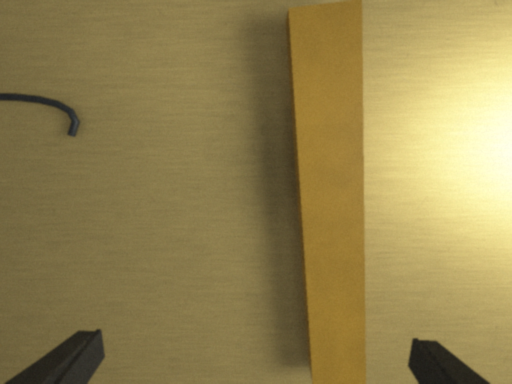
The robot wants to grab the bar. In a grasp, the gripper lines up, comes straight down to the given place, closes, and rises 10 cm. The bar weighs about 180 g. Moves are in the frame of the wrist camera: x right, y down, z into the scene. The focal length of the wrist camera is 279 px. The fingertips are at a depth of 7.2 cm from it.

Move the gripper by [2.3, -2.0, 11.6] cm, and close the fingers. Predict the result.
A finger hits the bar on the way in.

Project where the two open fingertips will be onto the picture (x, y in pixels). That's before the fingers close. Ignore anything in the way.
[232, 219] and [349, 222]

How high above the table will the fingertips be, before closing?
1.1 cm

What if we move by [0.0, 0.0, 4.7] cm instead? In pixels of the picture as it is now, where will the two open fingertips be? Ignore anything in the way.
[163, 283] and [348, 288]

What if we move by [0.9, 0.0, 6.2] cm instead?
[192, 273] and [357, 277]

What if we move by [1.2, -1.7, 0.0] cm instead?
[150, 278] and [456, 286]

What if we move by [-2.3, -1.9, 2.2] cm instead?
[71, 252] and [305, 258]

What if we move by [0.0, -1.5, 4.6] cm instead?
[163, 248] and [349, 252]
